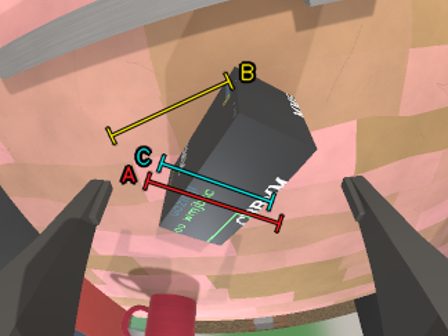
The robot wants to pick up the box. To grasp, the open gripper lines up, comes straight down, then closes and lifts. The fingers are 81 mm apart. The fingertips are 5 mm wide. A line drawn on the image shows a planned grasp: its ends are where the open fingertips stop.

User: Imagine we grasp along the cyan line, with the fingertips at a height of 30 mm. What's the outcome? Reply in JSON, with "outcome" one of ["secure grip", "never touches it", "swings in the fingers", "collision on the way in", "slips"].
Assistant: {"outcome": "secure grip"}
